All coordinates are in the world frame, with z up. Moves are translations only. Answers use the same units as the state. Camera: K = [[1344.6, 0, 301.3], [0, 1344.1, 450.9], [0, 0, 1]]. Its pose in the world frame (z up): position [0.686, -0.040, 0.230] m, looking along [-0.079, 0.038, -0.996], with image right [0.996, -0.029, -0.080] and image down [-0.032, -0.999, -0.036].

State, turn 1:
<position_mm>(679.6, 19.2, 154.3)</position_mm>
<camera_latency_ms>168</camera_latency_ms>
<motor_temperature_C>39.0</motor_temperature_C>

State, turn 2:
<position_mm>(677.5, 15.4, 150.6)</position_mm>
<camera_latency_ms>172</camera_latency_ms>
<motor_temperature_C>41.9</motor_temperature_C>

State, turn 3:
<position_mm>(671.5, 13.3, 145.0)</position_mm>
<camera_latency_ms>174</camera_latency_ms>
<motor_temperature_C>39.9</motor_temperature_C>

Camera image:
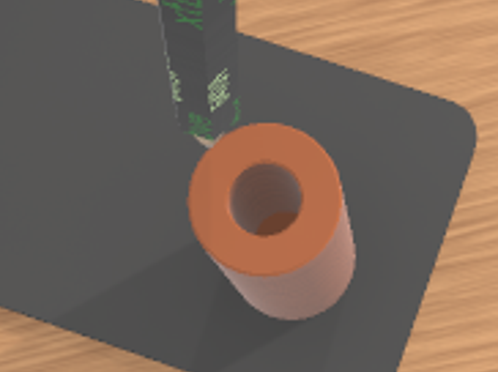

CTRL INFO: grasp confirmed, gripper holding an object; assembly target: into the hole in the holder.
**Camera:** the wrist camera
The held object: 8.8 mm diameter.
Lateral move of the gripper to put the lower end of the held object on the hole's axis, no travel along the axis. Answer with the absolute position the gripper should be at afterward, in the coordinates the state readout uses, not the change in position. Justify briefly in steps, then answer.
Now at (671.5, 13.3, 145.0)
Move by (7.1, -7.4, 0.0)
x: 671.5 + 7.1 = 678.6
y: 13.3 - 7.4 = 5.9
z: 145.0 + 0.0 = 145.0
Answer: (678.6, 5.9, 145.0)
